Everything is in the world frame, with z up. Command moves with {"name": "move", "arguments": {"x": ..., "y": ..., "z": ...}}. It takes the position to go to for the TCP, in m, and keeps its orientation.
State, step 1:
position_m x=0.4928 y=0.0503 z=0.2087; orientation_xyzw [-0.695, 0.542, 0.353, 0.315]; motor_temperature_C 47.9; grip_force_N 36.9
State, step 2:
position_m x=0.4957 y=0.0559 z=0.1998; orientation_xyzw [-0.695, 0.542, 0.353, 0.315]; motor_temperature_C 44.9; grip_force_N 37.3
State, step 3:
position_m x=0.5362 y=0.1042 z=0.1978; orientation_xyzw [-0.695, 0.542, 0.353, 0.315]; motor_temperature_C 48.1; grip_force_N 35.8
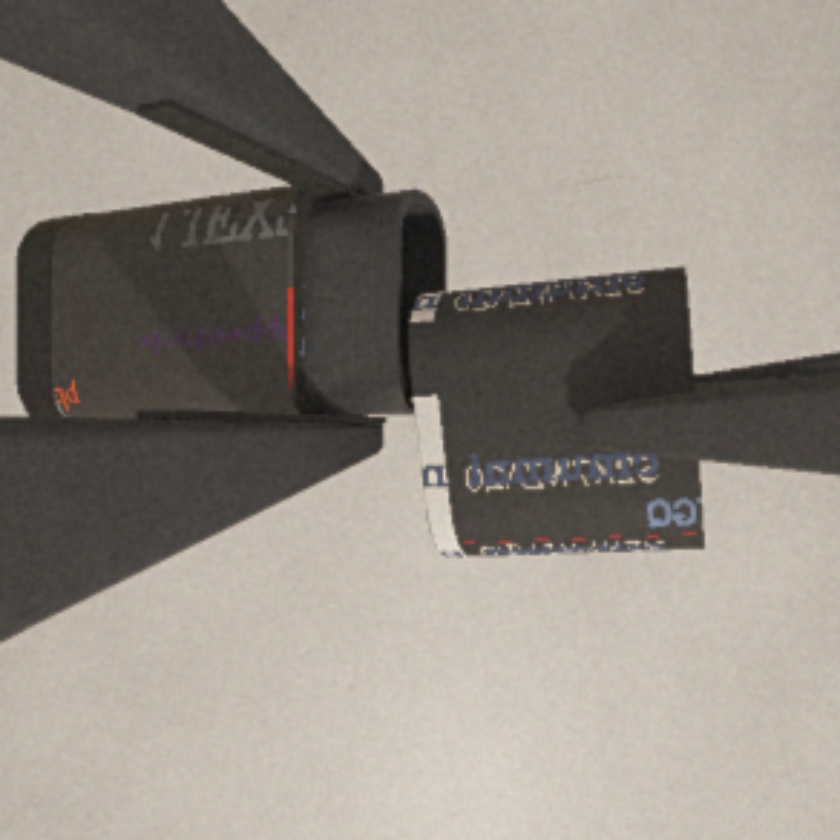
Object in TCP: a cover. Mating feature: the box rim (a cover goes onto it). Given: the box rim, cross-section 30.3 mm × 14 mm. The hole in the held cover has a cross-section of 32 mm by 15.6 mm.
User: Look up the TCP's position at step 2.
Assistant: x=0.4957 y=0.0559 z=0.1998
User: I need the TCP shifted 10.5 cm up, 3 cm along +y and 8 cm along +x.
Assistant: {"name": "move", "arguments": {"x": 0.6162, "y": 0.1342, "z": 0.3028}}
